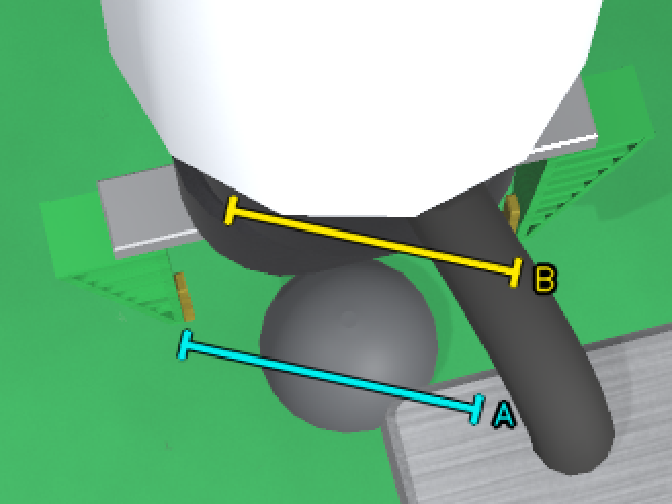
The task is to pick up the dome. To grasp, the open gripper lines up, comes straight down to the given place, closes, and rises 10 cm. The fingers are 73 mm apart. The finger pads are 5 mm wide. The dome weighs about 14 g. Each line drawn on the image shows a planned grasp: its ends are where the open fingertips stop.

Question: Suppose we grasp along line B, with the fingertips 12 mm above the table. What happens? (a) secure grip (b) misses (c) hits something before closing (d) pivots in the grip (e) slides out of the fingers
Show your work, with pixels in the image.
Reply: Open fingertips: (230, 210) and (516, 272)
Way in: clear.
Between the pads: nothing. They close 3 mm to the side of it.
Answer: b
